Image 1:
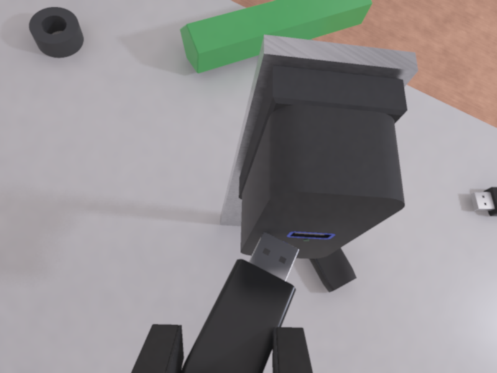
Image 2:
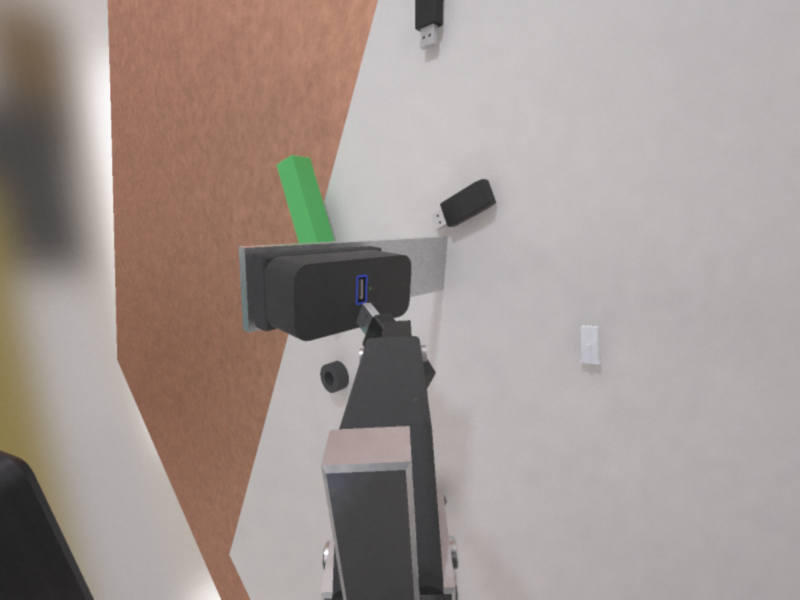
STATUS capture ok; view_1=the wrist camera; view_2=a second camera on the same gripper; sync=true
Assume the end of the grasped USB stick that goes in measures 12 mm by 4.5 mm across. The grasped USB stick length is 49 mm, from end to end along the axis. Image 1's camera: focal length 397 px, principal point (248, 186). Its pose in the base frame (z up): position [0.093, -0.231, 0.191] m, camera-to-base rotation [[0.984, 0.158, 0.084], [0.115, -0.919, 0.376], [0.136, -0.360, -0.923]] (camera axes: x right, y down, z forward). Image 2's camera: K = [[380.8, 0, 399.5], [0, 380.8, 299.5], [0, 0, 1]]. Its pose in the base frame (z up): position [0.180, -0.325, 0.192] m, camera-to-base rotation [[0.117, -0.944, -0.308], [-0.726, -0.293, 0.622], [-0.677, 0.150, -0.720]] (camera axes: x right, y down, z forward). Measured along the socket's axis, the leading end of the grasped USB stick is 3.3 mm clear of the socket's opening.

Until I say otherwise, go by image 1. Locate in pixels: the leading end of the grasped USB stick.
(279, 242)
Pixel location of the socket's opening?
(310, 235)
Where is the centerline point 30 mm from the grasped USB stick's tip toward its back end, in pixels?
(237, 334)
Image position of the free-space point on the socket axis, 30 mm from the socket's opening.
(314, 336)
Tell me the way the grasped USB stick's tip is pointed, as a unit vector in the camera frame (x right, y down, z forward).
[0.42, -0.75, 0.51]
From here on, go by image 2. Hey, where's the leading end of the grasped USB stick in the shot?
(363, 312)
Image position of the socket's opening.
(361, 289)
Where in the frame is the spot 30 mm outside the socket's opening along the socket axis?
(408, 302)
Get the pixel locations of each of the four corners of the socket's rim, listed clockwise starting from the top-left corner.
(357, 277), (365, 276), (365, 301), (357, 303)
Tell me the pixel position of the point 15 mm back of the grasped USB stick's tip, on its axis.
(378, 333)
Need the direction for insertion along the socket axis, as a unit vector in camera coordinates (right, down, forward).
[-0.73, -0.20, 0.65]
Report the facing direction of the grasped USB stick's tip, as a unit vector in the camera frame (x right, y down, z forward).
[-0.54, -0.61, 0.58]
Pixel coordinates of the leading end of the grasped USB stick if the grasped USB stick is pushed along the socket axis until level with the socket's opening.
(358, 311)
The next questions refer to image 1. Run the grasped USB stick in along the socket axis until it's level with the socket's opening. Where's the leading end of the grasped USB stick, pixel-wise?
(279, 232)
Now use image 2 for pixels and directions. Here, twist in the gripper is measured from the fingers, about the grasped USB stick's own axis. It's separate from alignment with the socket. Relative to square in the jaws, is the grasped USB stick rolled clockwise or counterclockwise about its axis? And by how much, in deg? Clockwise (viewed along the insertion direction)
Clockwise, 12°
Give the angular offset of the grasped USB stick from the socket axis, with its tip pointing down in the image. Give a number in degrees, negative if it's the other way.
-26
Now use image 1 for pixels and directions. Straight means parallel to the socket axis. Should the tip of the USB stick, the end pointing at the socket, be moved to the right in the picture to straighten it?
No
